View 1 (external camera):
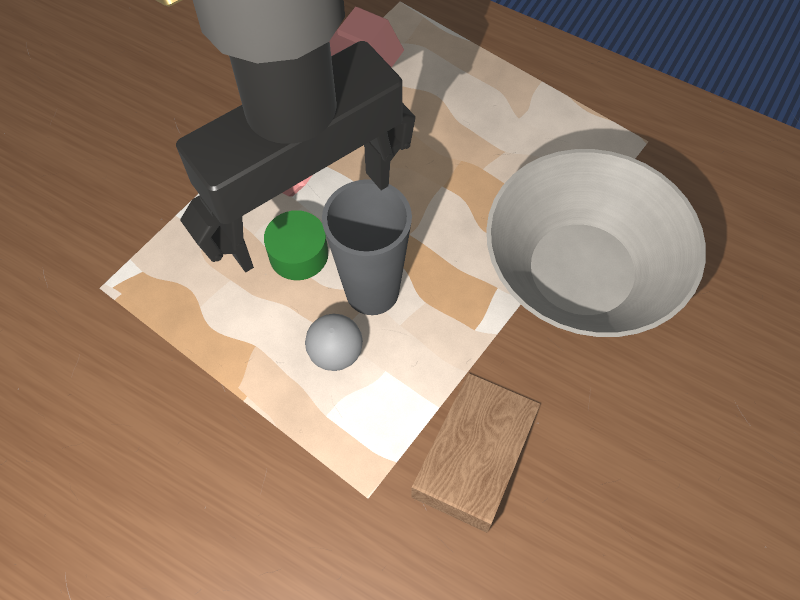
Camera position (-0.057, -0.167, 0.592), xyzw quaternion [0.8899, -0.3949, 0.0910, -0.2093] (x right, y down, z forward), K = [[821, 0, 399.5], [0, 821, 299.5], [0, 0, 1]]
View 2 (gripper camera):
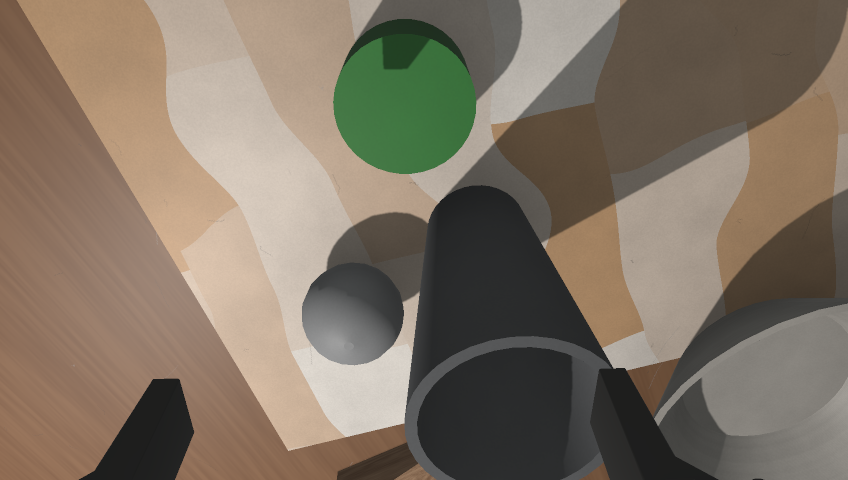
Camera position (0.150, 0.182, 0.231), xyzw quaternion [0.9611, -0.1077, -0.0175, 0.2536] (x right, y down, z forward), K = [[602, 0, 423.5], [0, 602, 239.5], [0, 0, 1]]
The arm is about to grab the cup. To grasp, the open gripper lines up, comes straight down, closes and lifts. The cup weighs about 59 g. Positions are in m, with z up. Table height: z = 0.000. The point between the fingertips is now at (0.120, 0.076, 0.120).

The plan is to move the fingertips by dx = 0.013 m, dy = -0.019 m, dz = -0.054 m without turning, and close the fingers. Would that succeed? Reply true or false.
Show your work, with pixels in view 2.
Open fingertips: (298, 323) and (595, 316)
Their height above the table: 0.065 m
Way in: clear.
The fingers overlap it by 0.047 m from their tips.
Width at the pads: 0.064 m
Once gripped, the pads press on it about 5° from head-on.
Weight: about 59 g
Center of mass: (491, 304), 0.001 m horizontally from the middle of where it's gripped
The pads can hold that.
Answer: true

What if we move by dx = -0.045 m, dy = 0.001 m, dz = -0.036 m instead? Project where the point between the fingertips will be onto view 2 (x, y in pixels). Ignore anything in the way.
(252, 339)
